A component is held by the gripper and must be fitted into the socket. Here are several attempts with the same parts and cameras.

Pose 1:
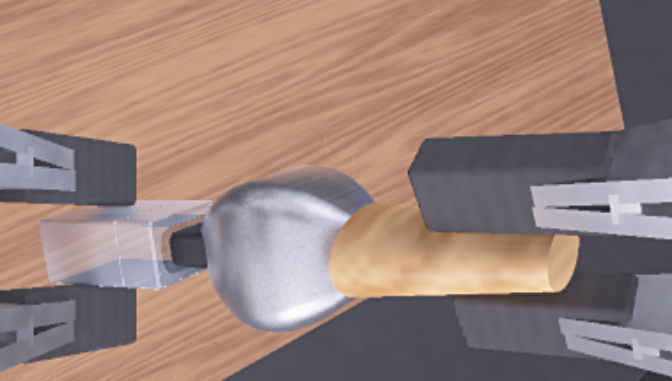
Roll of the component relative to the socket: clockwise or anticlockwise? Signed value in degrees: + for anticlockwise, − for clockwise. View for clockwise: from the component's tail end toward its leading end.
0

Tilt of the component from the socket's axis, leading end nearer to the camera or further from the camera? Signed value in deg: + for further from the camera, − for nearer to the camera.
0

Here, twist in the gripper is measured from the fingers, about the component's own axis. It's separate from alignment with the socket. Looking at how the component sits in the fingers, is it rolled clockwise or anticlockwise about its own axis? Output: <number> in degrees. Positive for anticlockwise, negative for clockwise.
-29

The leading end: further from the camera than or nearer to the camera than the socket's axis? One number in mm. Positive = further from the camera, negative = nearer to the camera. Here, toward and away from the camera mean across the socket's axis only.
1

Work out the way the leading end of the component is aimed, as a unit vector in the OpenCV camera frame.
[-0.88, -0.02, 0.48]

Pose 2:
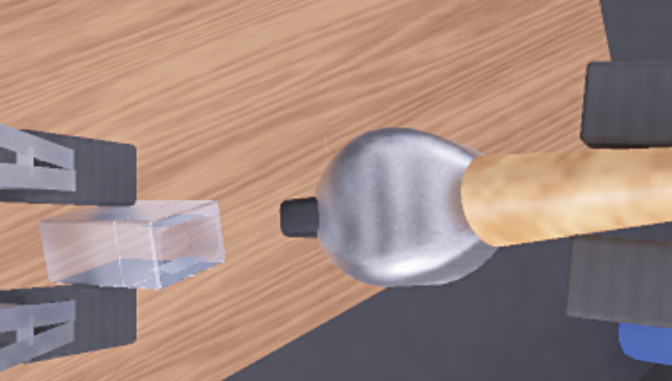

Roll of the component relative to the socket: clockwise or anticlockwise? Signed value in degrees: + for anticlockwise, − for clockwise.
-16

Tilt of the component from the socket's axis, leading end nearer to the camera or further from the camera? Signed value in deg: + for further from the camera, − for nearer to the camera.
1

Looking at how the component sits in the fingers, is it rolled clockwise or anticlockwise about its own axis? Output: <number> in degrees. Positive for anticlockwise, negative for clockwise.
0

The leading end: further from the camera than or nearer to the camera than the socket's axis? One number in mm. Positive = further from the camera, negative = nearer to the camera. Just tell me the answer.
6

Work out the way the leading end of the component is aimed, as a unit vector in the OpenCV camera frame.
[-0.87, 0.07, 0.49]

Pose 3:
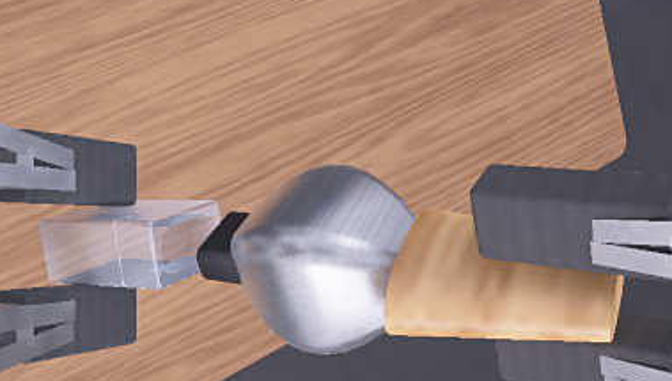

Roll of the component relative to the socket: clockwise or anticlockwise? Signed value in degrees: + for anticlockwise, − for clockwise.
22

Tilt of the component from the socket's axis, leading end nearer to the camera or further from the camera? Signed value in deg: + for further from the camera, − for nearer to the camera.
-6

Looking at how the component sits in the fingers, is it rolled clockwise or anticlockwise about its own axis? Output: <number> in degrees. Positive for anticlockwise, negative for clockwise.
1

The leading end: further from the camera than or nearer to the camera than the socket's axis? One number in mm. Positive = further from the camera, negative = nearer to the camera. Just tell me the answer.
-2

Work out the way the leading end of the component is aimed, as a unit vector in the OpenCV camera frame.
[-0.92, -0.10, 0.39]

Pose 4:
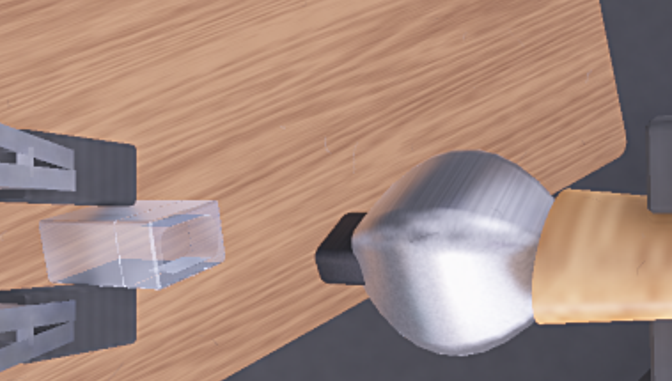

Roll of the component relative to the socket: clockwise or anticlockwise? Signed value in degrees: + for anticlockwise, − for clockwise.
19

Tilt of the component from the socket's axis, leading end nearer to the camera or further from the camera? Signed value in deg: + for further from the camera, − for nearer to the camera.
0

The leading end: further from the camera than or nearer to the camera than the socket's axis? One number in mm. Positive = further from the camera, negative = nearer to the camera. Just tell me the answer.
0

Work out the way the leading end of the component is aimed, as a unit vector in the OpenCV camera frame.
[-0.88, -0.01, 0.48]

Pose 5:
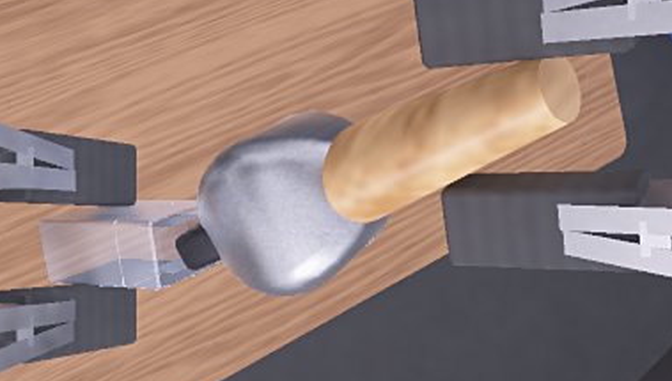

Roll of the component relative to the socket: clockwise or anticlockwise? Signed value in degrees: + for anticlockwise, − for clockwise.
8

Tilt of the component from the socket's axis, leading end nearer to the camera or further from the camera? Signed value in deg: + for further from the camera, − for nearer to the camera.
7

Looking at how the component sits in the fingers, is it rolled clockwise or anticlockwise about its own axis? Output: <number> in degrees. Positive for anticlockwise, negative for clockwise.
0

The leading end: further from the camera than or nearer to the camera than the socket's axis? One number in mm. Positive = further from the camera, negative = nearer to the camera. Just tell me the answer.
-4

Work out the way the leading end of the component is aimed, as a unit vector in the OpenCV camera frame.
[-0.78, 0.31, 0.54]

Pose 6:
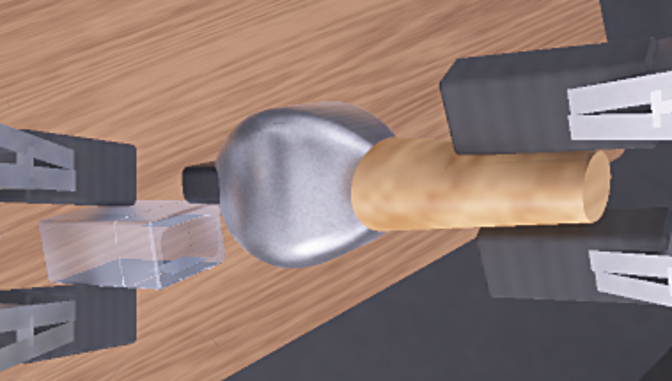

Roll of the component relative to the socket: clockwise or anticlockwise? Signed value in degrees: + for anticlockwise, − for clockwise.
-2

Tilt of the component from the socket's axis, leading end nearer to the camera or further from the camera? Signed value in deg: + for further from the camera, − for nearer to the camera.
0

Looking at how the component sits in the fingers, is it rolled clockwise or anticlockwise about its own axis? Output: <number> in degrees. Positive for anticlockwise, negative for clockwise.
-23

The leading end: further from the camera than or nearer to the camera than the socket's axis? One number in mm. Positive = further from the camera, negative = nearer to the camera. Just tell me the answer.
-2

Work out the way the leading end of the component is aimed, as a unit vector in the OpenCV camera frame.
[-0.88, -0.04, 0.47]

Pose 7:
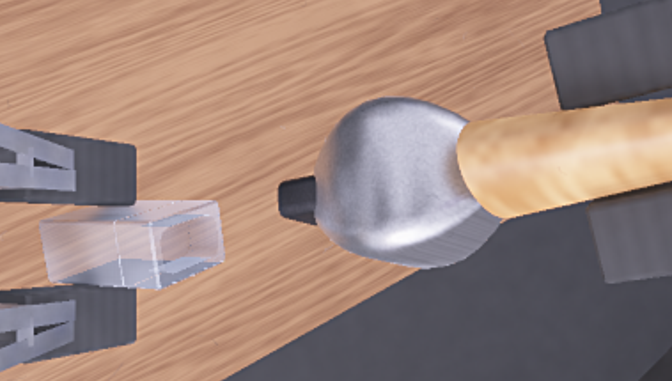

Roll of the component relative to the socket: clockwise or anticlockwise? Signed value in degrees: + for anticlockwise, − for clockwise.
-21

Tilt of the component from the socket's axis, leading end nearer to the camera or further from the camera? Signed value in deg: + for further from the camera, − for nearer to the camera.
3

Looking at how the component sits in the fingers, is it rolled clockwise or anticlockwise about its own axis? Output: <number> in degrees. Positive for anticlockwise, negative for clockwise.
-21

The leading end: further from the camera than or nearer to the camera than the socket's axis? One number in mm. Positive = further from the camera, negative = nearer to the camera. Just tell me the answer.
4

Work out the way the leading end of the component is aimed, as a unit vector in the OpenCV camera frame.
[-0.85, 0.13, 0.51]

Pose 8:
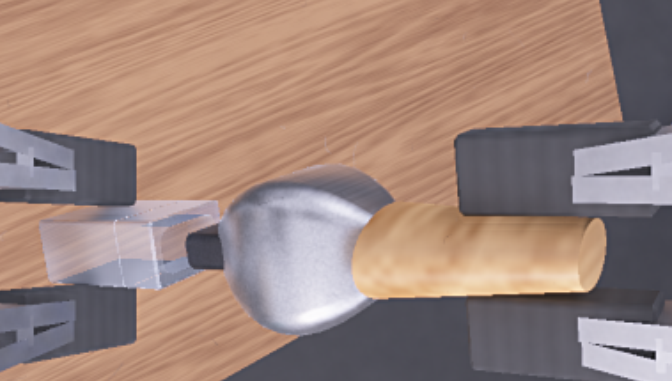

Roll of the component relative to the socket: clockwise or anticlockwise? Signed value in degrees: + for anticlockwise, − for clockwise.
0

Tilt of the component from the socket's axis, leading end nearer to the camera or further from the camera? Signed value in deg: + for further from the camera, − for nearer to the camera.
0

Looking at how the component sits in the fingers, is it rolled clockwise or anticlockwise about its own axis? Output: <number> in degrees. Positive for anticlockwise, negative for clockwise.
0

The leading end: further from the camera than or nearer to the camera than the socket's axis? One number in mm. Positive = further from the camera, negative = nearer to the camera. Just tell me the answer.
0

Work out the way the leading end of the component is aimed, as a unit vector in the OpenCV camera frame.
[-0.88, -0.01, 0.48]
